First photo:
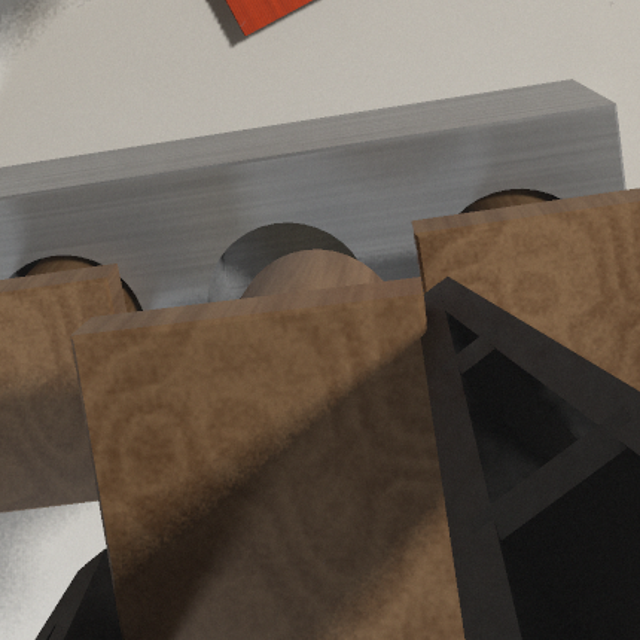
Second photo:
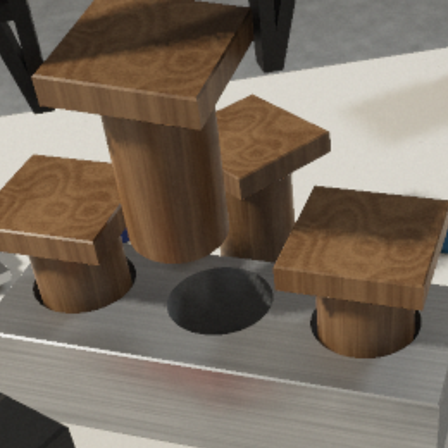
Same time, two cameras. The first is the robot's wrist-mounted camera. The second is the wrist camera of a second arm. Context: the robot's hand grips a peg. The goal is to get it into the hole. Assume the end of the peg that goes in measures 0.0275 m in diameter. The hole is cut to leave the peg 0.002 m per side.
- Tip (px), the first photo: (318, 331)
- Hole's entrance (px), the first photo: (288, 301)
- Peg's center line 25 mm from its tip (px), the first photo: (301, 387)
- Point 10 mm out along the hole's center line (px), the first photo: (285, 321)
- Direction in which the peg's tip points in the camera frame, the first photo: [0.13, -0.07, 0.99]
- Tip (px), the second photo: (179, 228)
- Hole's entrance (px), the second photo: (219, 299)
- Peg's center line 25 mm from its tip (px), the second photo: (165, 152)
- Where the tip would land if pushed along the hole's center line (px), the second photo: (192, 304)
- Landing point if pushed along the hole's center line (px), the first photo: (321, 276)
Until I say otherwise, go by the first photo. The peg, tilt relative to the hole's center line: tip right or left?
Right
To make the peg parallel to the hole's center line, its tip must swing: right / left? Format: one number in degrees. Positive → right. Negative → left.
-5
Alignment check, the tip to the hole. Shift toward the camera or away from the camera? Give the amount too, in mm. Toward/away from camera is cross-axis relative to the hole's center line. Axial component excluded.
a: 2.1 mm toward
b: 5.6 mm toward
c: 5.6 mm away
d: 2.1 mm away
c
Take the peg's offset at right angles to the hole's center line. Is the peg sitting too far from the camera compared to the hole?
No
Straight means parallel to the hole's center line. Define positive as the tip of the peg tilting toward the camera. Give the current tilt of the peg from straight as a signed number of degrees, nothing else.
-5
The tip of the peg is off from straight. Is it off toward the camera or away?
away
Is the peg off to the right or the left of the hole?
It's off to the right.
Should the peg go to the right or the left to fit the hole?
It should go to the left.
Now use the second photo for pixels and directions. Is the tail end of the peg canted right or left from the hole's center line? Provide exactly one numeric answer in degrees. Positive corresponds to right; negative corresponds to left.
0
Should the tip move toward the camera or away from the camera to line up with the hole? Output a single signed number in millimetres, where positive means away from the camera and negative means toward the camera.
0.4
